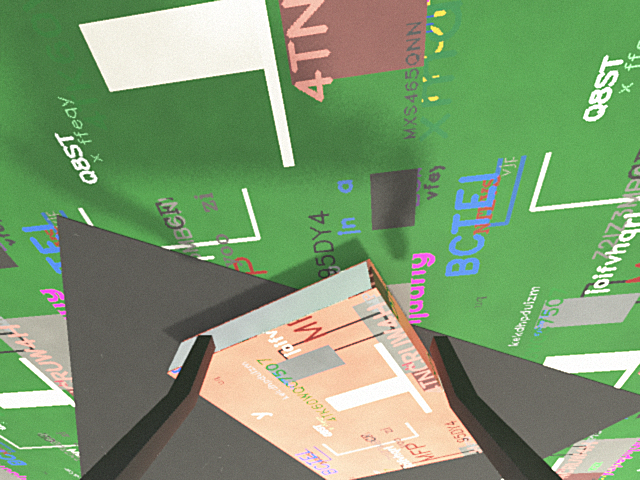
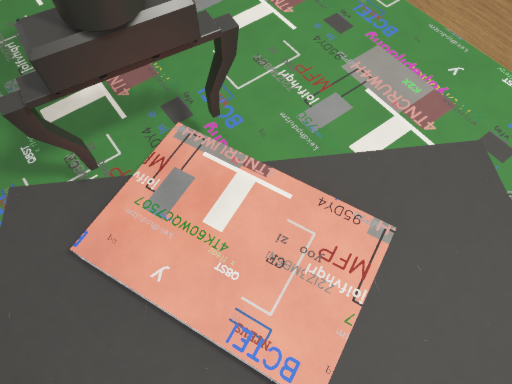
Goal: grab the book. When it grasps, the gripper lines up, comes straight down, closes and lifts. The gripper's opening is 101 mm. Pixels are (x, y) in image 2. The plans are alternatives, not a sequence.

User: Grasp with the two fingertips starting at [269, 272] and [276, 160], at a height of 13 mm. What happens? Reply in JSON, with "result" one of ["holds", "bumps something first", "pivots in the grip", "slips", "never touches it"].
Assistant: {"result": "bumps something first"}

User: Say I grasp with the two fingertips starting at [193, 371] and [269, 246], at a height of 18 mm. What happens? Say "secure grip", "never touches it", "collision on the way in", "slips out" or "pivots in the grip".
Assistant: collision on the way in
